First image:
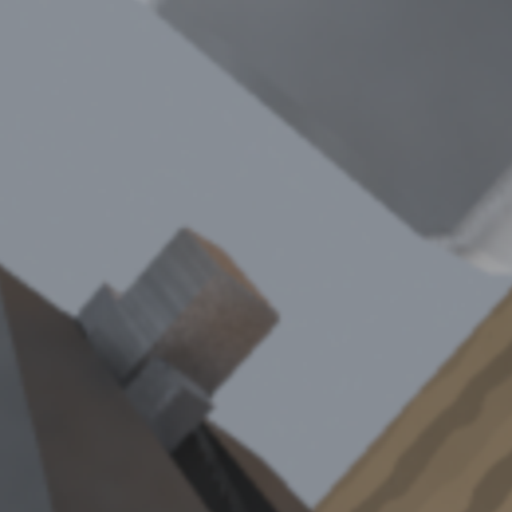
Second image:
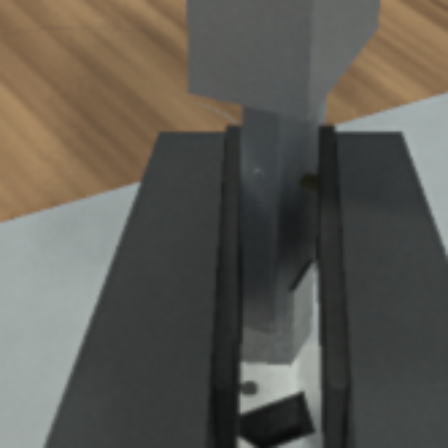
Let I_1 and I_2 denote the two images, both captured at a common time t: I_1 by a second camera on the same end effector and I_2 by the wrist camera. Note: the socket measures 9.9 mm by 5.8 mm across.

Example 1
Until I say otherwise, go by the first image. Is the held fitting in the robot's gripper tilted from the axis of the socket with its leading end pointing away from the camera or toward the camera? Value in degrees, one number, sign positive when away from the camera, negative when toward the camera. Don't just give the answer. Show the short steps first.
Leading end at (227, 264)
10 mm back along its center line: (123, 381)
If it were straight, that would be at (125, 384)
The difference has a component of 0.7 px away from the camera
At about 2.67 px/mm, that's 0.7 / 2.67 = 0.3 mm
Its tail end leans asin(0.3 / 10) = 2° that way, so its leading end points toward the camera
=> -2

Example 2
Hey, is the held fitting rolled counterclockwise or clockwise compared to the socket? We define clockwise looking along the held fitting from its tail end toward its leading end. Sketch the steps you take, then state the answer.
Across its leading end, its midline runs from (201, 246) to (252, 282)
Matched to the socket, that would run from (218, 263) to (235, 265)
So it's rolled about 39° counterclockwise
=> counterclockwise

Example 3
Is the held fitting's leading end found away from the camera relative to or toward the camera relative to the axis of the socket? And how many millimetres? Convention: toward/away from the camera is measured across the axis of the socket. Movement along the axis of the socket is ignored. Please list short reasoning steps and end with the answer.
The first image: leading end at (227, 264), socket at (340, 151)
The second image: leading end at (278, 344), socket at (275, 424)
Let g be the gap along the axis, d the offset away from the first image's camera, and s the offset to the right in the first image
s ≈ -0.8 mm
In the first image it looks 9.7 mm out along the axis: 1.0 g - 0.02 d = 9.7
In the second image it looks 8.2 mm out along the axis: 0.71 g + 0.67 d - 0.22 s = 8.2
Solving: g = 9.7 mm, d = 1.7 mm
=> away, 1.7 mm

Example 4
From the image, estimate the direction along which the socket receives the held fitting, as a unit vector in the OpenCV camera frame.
[0.62, -0.74, -0.27]

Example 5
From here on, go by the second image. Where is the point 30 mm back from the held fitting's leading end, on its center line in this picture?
(286, 93)

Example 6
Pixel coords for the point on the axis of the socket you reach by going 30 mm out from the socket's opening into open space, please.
(277, 195)

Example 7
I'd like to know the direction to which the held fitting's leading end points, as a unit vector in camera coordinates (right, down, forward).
[-0.02, 0.84, 0.55]

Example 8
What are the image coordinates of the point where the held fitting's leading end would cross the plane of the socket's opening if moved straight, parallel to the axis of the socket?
(277, 412)

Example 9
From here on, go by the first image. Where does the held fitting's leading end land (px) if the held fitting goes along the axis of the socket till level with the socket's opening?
(330, 142)

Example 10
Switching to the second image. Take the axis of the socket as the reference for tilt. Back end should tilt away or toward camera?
toward

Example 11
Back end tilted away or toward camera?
away
